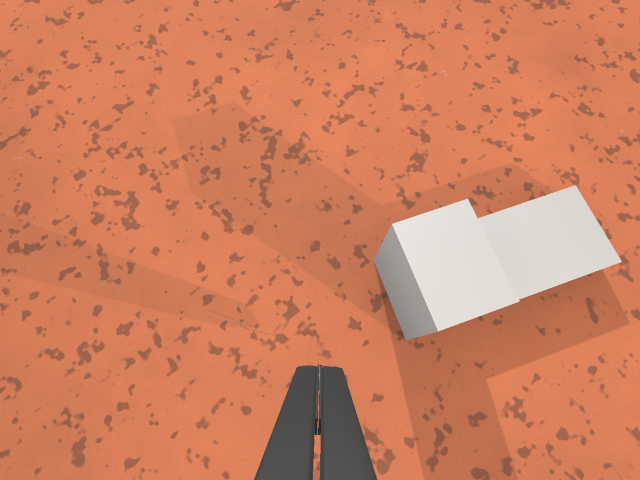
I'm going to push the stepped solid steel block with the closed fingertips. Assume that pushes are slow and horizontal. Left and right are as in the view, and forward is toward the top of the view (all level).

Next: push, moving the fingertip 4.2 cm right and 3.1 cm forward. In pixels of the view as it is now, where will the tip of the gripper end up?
[433, 283]

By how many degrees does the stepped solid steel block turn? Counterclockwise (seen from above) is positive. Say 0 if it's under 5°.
0
